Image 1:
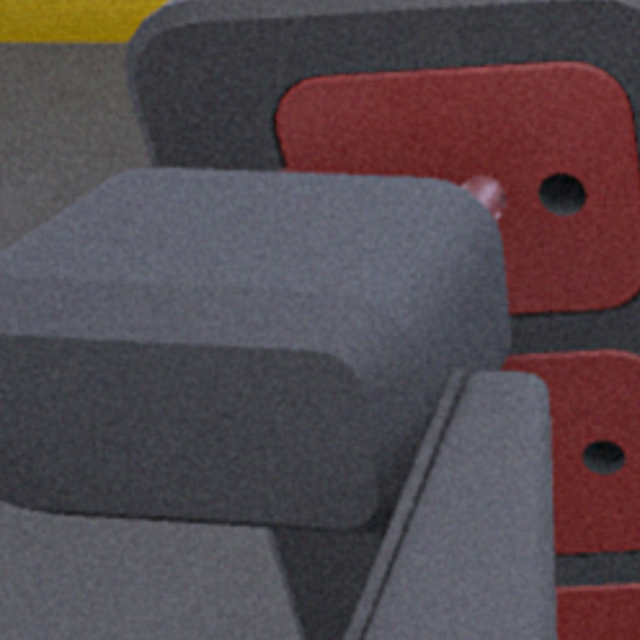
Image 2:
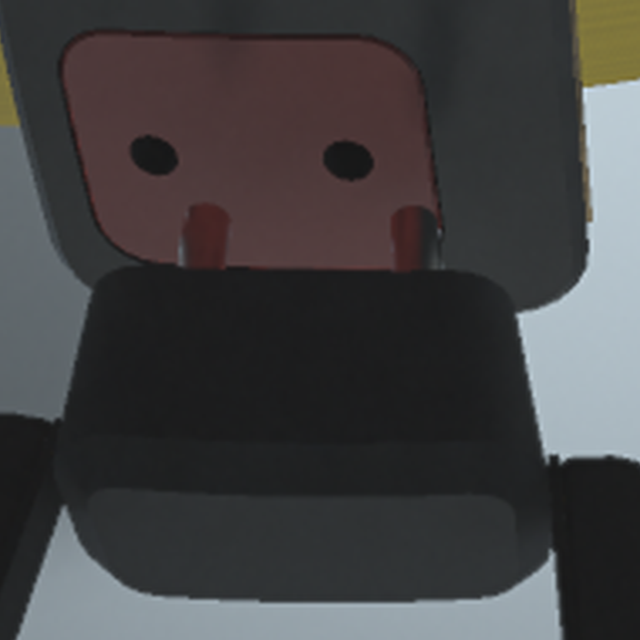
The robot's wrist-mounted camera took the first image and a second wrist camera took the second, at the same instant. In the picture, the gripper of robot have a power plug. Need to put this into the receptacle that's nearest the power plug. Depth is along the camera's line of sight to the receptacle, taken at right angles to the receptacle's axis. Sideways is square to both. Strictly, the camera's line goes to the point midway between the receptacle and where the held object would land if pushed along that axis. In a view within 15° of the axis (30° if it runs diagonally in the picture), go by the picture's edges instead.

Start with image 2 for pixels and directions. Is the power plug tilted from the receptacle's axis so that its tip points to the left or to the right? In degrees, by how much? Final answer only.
left, 6 degrees
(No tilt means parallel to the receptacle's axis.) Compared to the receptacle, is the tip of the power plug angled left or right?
Left.
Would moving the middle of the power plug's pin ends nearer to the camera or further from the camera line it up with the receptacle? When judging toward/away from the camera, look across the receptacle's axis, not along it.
nearer
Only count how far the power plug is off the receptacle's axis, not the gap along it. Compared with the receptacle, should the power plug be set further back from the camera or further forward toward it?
Further forward
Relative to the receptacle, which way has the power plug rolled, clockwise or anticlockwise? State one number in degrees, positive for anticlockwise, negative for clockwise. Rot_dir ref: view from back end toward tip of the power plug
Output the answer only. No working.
-4
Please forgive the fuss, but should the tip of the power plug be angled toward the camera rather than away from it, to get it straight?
No
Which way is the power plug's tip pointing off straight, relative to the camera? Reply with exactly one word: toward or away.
toward
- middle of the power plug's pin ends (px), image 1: [387, 191]
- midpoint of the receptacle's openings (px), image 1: [467, 200]
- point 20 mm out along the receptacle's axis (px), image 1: [415, 308]
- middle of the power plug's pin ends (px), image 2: [310, 219]
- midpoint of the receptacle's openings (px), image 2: [249, 159]
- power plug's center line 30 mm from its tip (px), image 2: [306, 455]
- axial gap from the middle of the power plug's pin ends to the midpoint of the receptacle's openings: 5 mm
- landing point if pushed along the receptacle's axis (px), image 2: [316, 192]
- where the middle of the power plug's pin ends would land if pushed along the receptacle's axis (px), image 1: [401, 169]
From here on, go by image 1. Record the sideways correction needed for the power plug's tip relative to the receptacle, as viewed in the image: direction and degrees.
Left, 6°
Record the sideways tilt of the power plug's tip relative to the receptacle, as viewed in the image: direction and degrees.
Right, 6°
